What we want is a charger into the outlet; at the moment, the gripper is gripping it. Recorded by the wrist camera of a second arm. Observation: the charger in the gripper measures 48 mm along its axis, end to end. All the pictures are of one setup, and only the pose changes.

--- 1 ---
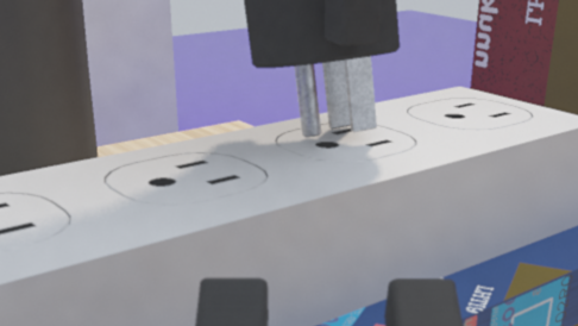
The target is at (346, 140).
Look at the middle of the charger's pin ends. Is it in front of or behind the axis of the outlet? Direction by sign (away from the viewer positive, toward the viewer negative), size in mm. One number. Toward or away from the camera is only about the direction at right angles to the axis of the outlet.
+2.8
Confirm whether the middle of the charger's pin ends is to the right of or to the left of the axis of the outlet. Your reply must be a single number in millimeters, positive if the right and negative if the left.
-3.0
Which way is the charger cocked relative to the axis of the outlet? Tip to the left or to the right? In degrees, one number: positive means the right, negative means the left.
+7.5
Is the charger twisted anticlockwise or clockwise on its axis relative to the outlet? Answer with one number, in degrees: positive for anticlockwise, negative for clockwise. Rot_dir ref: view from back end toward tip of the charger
-14.7
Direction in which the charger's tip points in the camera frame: [0.11, 0.94, 0.32]

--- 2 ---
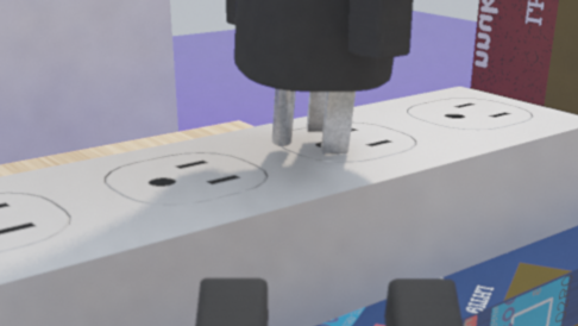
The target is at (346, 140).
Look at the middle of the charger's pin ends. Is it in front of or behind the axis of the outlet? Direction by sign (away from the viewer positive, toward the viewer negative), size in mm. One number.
-6.9
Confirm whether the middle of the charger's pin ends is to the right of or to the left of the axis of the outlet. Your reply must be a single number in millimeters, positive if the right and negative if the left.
-9.6
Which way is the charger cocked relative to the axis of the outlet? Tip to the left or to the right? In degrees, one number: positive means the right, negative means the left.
-4.6
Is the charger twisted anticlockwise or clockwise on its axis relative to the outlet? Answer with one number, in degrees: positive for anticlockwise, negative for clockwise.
-22.7
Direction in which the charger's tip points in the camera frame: [-0.09, 0.83, 0.54]

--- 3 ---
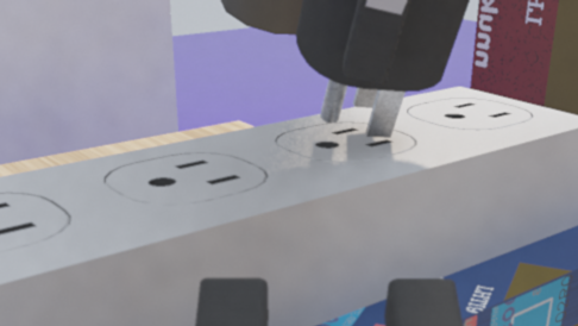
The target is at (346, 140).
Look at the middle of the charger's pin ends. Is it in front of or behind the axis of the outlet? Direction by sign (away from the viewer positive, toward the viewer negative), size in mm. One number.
+5.7
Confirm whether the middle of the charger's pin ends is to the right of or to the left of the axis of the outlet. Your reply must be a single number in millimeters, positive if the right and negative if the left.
+1.2
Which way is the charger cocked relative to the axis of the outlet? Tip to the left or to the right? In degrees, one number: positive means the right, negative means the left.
-11.8
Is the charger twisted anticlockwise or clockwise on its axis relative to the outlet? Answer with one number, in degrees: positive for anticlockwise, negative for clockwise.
-24.7
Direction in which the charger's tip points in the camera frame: [-0.20, 0.70, 0.69]

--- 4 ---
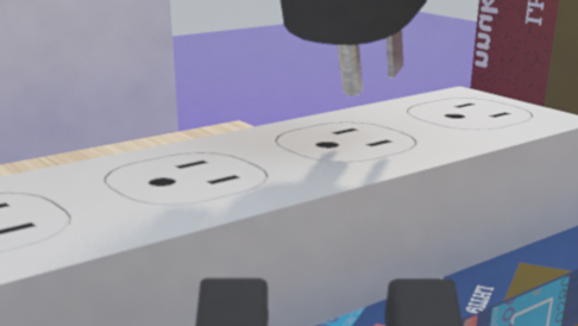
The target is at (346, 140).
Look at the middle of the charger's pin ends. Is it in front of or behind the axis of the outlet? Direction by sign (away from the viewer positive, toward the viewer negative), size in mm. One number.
+3.6
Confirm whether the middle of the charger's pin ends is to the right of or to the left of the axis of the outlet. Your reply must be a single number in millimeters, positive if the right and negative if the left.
+3.6
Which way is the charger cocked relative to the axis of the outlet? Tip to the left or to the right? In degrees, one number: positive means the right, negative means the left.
+6.8
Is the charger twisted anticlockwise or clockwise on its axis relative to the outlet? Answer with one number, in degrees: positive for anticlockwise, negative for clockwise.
+23.8
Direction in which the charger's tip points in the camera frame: [0.12, 0.72, 0.68]

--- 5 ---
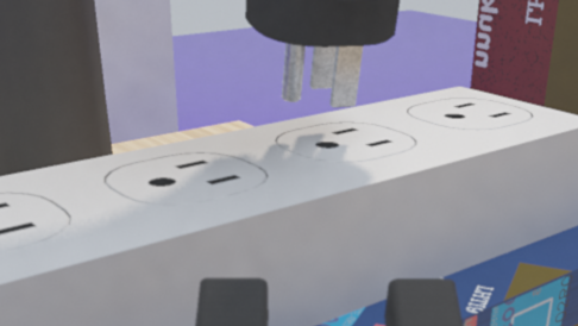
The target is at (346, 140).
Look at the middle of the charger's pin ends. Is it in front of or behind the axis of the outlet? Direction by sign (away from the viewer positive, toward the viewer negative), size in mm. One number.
+8.2
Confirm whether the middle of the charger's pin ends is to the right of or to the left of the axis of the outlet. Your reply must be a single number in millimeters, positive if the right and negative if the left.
-8.3
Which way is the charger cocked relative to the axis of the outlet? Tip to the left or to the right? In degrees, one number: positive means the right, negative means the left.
-5.0
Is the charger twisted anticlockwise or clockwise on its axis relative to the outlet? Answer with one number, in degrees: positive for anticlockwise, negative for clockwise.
-15.6
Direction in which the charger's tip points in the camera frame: [-0.10, 0.83, 0.56]

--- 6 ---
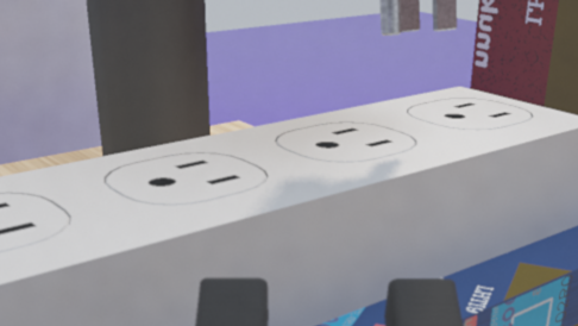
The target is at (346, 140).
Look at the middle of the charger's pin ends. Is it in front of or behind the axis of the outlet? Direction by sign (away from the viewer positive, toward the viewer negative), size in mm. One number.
+7.4
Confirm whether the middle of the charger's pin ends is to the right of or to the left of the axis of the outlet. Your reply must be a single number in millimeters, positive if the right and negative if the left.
+14.1
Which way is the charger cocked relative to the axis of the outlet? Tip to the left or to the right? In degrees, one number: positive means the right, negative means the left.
+5.8
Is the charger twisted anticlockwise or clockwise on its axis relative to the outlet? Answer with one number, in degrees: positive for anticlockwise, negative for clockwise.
-3.3
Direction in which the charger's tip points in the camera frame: [0.08, 0.94, 0.33]

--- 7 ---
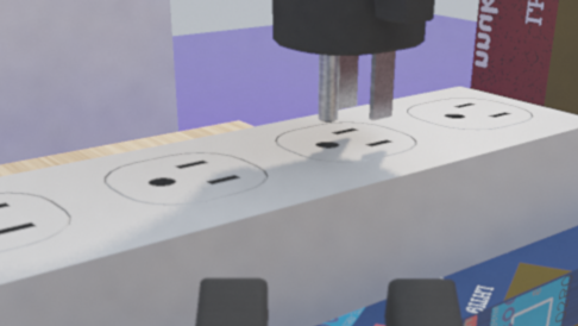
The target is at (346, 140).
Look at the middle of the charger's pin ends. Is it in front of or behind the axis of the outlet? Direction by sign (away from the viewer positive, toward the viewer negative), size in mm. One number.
0.0
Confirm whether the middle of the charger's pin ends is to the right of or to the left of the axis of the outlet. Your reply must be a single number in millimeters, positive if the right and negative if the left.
0.0
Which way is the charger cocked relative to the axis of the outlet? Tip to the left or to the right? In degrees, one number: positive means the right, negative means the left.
0.0
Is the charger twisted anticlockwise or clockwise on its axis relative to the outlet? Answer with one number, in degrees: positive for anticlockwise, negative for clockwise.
0.0
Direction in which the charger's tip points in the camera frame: [-0.01, 0.89, 0.46]

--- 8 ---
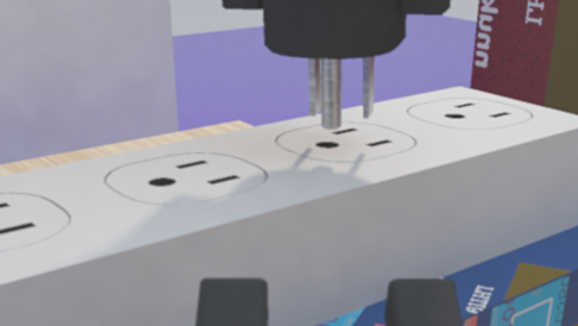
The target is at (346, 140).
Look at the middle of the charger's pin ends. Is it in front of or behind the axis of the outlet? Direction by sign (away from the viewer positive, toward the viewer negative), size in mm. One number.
-7.2
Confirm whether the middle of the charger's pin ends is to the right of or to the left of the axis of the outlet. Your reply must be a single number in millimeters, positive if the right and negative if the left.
-2.2
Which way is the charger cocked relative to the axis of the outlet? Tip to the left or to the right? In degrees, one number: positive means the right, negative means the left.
+1.9
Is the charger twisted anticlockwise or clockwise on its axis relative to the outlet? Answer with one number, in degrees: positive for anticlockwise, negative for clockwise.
+37.4
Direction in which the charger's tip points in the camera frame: [0.02, 0.89, 0.46]
